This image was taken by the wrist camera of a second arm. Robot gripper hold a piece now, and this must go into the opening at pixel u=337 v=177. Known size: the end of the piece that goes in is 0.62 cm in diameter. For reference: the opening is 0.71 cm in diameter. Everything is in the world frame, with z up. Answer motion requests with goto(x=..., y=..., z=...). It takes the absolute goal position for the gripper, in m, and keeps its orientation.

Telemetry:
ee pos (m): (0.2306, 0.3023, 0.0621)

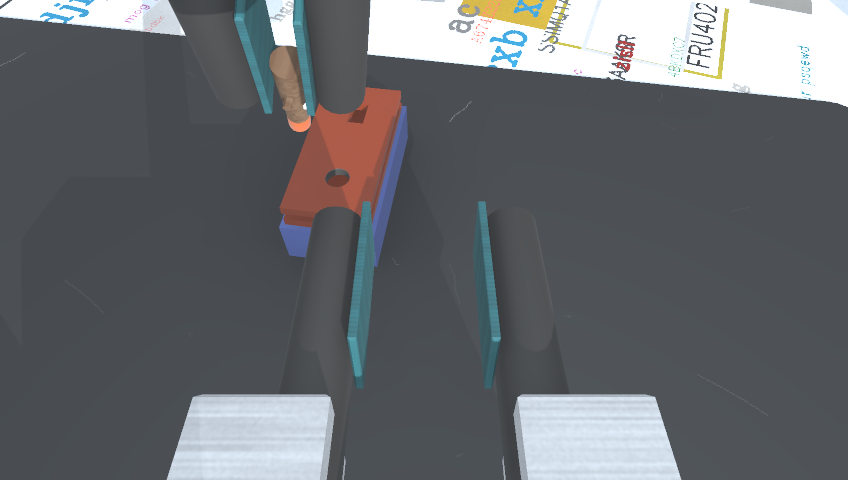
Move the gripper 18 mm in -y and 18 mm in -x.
goto(x=0.2126, y=0.2843, z=0.0621)
